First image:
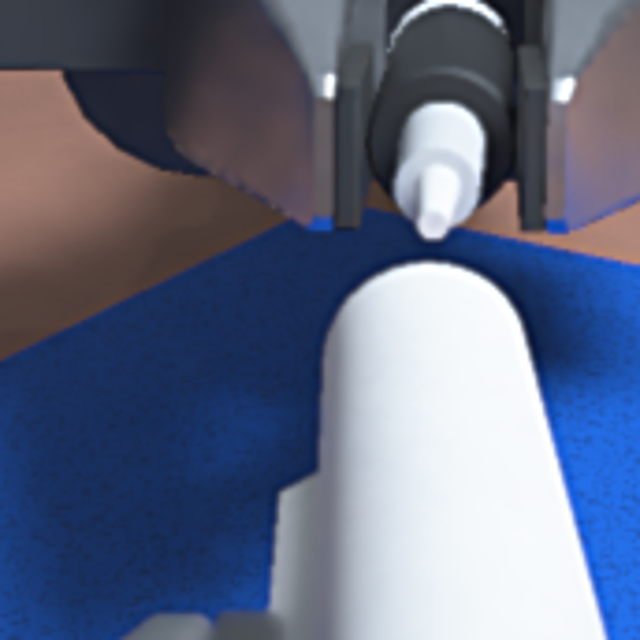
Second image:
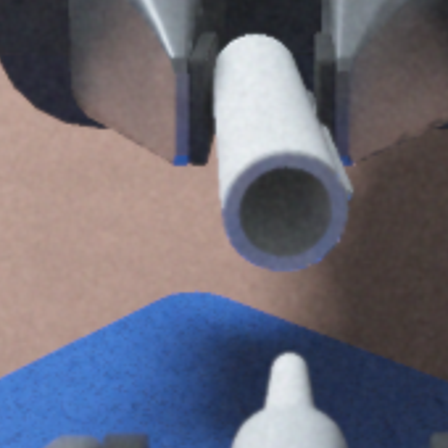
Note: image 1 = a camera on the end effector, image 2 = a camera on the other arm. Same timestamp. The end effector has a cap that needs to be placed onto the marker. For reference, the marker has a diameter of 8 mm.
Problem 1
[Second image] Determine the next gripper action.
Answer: Tilt the cap's rear end 5 degrees right, pivoting on its leading end. Then slide it straight on.
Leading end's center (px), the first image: (425, 358)
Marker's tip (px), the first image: (433, 224)
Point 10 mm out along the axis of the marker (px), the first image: (428, 267)
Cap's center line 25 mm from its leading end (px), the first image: (452, 600)
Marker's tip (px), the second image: (289, 369)
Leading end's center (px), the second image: (285, 212)
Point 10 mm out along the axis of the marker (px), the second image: (289, 300)
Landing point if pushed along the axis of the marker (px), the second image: (284, 366)
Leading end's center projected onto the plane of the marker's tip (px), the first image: (438, 221)

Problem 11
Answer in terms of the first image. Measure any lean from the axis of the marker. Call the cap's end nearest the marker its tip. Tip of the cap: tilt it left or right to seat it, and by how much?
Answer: Right by 5°
